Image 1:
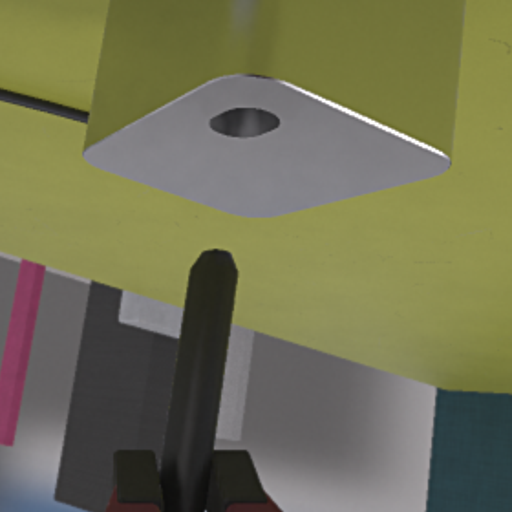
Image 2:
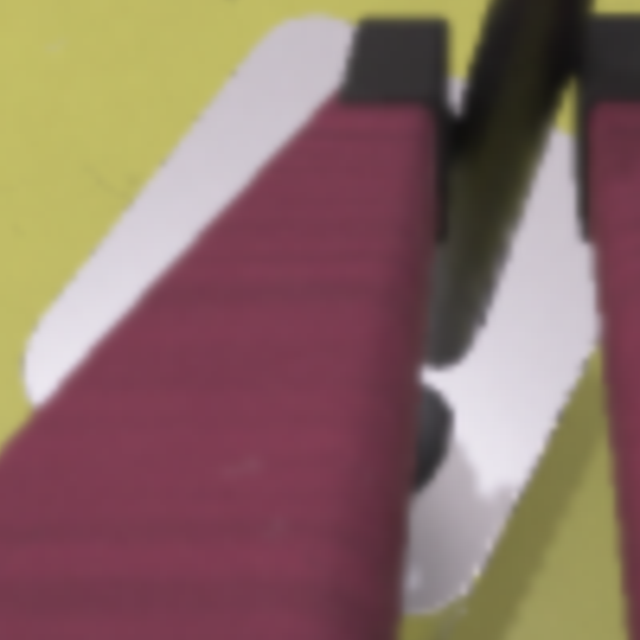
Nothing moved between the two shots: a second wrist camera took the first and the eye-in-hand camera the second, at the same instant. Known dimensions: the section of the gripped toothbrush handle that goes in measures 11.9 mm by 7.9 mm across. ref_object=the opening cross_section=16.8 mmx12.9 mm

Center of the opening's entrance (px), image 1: [243, 123]
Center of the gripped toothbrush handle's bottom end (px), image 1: [216, 252]
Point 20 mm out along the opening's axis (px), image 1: [231, 210]
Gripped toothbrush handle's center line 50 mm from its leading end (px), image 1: [181, 490]
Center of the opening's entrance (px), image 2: [399, 438]
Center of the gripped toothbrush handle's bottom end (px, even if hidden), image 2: [441, 336]
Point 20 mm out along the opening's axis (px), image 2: [416, 376]
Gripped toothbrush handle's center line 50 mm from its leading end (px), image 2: [513, 98]
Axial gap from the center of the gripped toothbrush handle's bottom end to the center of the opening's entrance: 0.0297 m
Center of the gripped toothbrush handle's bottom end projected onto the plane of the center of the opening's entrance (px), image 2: [413, 433]
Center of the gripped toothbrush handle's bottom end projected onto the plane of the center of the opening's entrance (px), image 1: [235, 123]
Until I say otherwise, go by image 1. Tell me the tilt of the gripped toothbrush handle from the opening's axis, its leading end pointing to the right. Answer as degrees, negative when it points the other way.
0
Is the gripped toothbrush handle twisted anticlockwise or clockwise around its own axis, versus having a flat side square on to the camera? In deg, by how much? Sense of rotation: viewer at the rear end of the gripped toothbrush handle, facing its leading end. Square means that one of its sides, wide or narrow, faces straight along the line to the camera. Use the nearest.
Clockwise, 35 degrees
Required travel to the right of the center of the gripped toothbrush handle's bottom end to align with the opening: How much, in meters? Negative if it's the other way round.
0.0019
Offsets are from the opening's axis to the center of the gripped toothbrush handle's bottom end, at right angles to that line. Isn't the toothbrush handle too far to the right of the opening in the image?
No
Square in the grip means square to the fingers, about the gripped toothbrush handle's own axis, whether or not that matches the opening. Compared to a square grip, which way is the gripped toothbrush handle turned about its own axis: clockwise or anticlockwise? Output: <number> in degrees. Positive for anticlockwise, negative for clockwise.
-27
